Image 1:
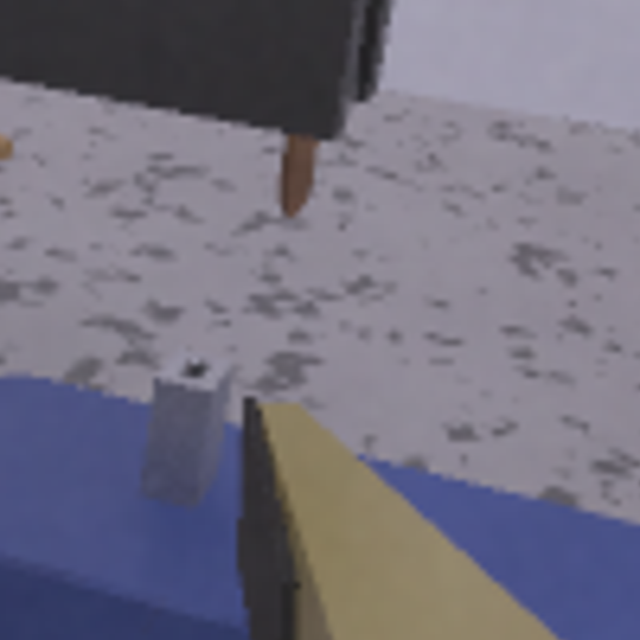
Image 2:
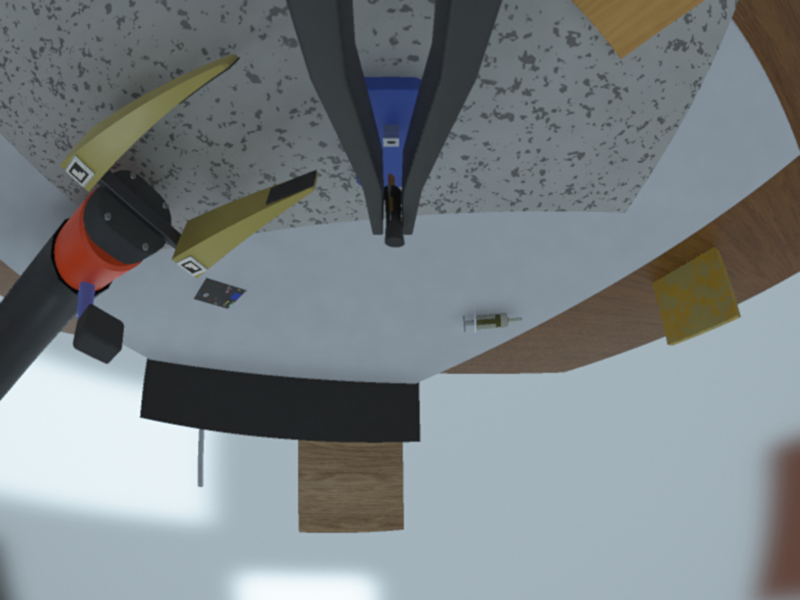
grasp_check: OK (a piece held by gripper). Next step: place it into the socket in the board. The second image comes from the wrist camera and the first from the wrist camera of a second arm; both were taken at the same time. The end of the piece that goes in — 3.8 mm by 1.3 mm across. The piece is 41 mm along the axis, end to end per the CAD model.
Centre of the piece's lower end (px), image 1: (291, 215)
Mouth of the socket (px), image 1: (195, 369)
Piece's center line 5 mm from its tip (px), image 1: (299, 160)
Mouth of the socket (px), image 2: (391, 142)
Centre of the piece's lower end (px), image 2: (391, 174)
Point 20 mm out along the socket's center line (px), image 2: (390, 169)
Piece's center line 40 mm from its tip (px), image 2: (394, 241)
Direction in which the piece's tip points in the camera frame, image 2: [-0.05, -0.91, 0.41]
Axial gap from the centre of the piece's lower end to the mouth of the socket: 17 mm
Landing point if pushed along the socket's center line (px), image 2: (391, 151)
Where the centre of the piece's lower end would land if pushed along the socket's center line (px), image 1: (263, 385)

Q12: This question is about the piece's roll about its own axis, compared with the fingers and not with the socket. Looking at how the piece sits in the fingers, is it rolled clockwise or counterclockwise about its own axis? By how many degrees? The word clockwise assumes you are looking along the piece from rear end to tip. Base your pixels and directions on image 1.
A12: Hard to tell from this view: probably between 43° clockwise and 6° clockwise. A closer look or another angle would help.

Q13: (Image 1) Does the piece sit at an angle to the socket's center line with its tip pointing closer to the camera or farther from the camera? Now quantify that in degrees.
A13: Closer, 3°

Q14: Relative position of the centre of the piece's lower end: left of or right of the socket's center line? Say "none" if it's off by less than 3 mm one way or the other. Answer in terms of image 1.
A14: Right

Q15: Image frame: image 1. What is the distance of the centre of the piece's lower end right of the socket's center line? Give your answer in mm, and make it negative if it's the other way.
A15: 6

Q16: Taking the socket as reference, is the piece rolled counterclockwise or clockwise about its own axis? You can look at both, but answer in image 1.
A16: Clockwise

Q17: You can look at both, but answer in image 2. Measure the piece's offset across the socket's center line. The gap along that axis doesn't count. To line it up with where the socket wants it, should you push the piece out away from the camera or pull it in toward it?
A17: Pull in

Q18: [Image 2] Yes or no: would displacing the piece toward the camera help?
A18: Yes
